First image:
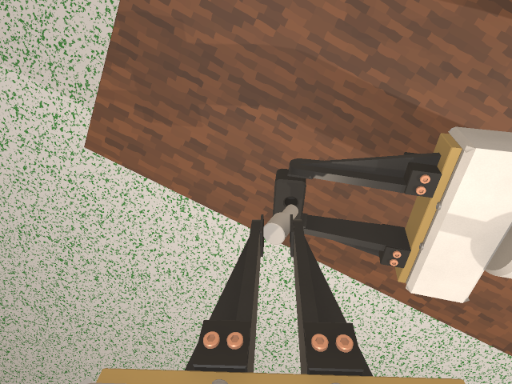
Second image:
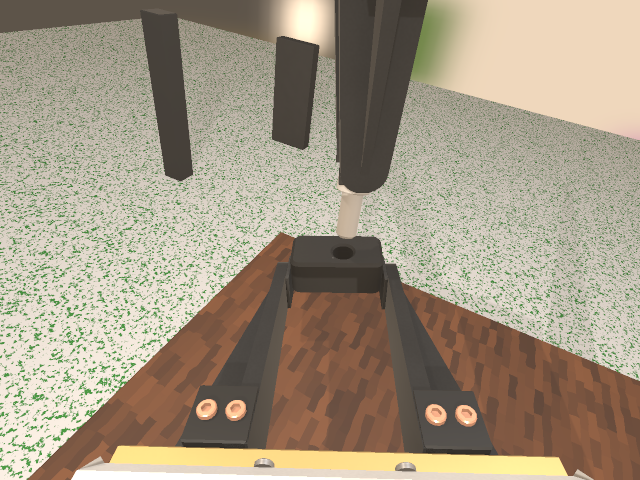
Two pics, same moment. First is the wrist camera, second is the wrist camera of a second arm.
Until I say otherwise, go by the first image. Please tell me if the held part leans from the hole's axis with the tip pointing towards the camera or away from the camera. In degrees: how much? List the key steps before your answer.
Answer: Tip at [292, 209]
30 mm back along its center line: [276, 229]
If it were straight, that would be at [291, 238]
The difference has a component of 6.2 px towards the camera
At about 1.3 px/mm, that's 6.2 / 1.3 = 4.8 mm
Its tail end leans asin(4.8 / 30) = 9° that way, so its tip points away from the camera
=> away, 9°
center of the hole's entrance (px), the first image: [291, 203]
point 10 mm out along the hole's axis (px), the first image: [290, 211]
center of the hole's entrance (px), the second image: [343, 251]
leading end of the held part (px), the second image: [345, 236]
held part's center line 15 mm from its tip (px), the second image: [351, 203]
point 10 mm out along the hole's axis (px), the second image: [343, 233]
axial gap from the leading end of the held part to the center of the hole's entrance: 9.4 mm
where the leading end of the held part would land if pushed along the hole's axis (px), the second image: [345, 253]
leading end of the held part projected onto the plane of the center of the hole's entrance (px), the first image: [292, 202]
